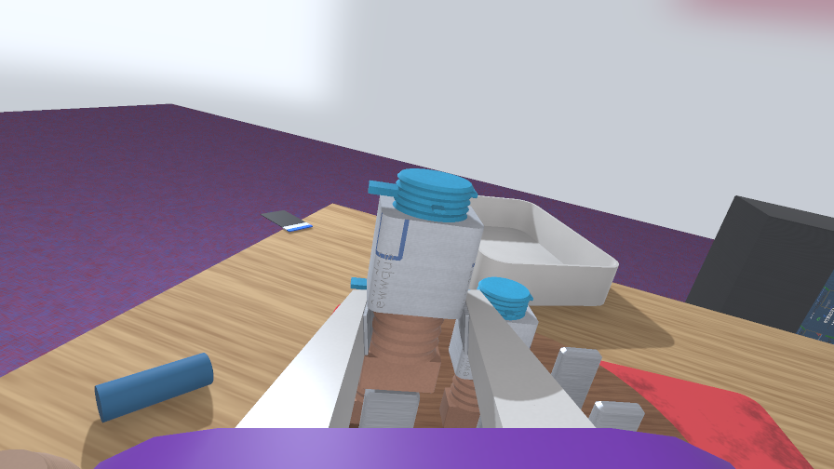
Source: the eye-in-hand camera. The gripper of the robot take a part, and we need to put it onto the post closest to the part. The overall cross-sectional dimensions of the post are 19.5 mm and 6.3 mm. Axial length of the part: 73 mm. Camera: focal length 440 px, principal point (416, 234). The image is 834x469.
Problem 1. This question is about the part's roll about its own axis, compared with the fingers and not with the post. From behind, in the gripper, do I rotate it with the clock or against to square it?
with

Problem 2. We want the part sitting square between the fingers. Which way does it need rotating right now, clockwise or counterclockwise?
It needs rotating clockwise, by 6°.

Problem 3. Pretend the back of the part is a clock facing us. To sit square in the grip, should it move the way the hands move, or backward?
It should move the way the hands move, 6°.
